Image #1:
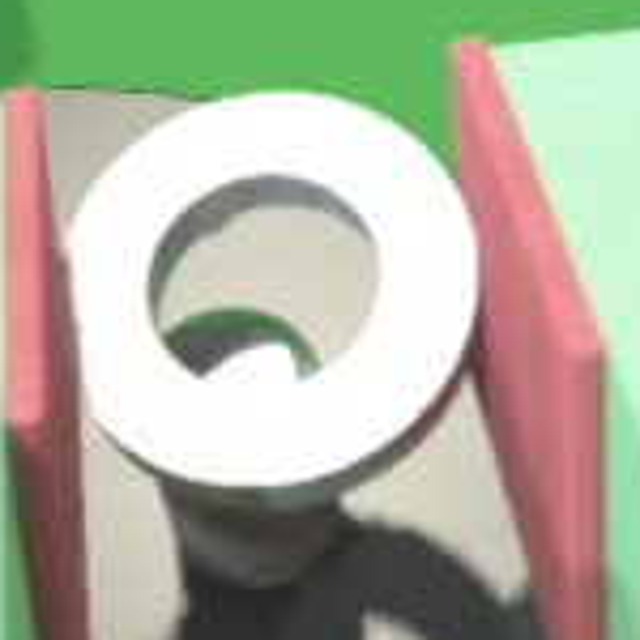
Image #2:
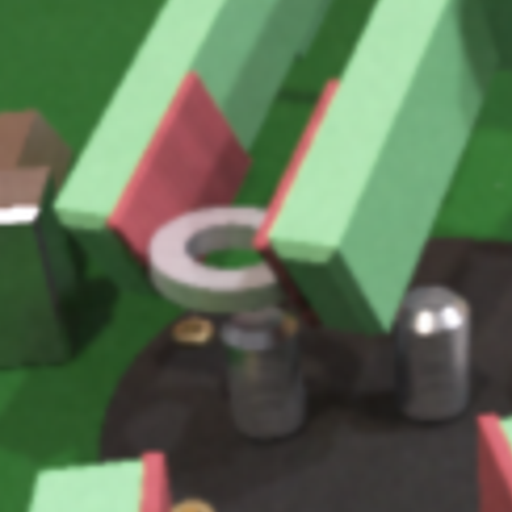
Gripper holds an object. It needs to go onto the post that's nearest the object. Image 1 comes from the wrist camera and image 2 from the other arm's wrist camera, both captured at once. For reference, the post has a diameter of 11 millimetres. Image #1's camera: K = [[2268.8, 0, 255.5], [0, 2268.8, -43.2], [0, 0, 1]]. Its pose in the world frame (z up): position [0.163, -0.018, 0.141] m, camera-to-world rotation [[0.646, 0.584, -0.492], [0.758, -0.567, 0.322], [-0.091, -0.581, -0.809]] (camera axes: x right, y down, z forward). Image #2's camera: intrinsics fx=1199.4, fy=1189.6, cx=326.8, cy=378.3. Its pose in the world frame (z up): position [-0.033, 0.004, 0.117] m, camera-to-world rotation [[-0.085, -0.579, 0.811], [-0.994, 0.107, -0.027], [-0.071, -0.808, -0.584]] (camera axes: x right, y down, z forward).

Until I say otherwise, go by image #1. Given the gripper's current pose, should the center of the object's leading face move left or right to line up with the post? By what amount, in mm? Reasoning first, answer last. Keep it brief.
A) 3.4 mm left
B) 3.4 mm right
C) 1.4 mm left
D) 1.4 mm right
Bottom at [275, 311], post at [226, 380]
Gap along the axis ≈ 7.3 mm
Pushed straight on, it lands at [286, 369]
Its miss has a component of 60.6 px right
Scale that way ≈ 17.63 px/mm
Offset = 60.6 / 17.63 = 3.4 mm
=> A

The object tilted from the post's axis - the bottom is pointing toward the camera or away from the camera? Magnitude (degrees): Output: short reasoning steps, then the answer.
If it were straight, the object would be seen about 27° from end-on
It's seen about 26° from end-on
Its upper end leans 27 - 26 = 1° toward the camera, so its bottom points away from the camera
=> Away, 1 degree

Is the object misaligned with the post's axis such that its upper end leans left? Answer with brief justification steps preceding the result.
Bottom at [275, 311]
10 mm back along its center line: [242, 229]
If it were straight, that would be at [258, 222]
The difference has a component of 17.4 px left
At about 19.77 px/mm, that's 17.4 / 19.77 = 0.9 mm
Its upper end leans asin(0.9 / 10) = 5° that way, so its bottom points right
=> Yes

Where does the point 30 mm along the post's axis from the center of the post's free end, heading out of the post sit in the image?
[160, 101]

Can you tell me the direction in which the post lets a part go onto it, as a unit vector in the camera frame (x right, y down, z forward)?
[0.09, 0.58, 0.81]

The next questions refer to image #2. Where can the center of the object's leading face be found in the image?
[231, 271]

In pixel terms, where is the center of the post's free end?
[257, 318]

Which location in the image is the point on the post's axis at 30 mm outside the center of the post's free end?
[233, 126]

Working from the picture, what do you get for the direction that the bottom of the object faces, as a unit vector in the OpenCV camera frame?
[-0.02, 0.80, 0.60]

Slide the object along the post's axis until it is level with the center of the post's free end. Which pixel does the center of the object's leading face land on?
[237, 313]

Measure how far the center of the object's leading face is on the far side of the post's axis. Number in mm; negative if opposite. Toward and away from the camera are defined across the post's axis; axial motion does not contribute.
+1.9

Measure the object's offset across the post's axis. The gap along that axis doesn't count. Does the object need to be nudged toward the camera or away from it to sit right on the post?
Toward it
